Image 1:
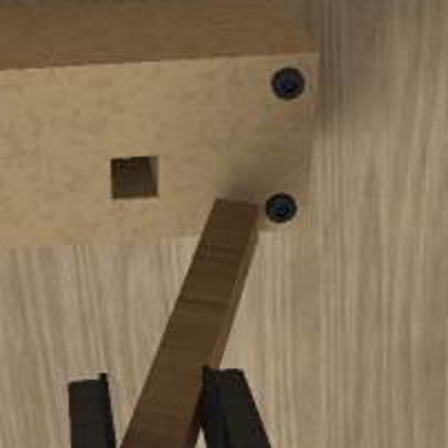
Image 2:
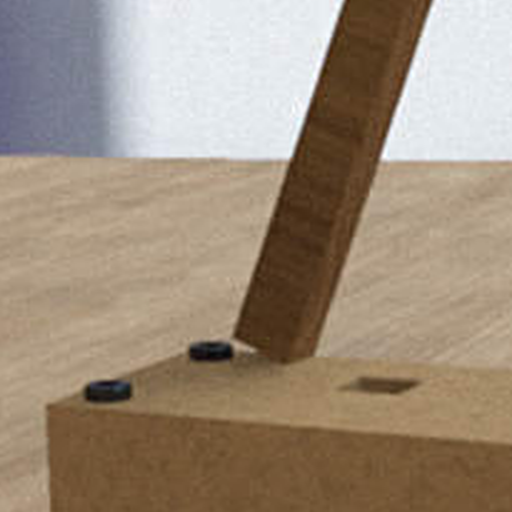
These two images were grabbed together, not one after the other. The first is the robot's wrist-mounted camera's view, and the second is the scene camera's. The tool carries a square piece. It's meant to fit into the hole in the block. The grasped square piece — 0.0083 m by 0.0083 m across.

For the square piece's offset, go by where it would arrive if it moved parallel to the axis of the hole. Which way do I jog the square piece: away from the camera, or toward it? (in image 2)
toward

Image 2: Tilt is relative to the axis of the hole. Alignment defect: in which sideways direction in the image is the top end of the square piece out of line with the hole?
Right

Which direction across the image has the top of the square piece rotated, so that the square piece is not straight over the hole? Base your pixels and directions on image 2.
Right

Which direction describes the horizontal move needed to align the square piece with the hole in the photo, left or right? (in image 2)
Right

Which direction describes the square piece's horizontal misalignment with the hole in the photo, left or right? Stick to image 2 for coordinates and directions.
Left

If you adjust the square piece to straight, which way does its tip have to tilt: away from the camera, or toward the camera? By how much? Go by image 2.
Toward the camera, 9 degrees

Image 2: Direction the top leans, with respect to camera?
Toward the camera.
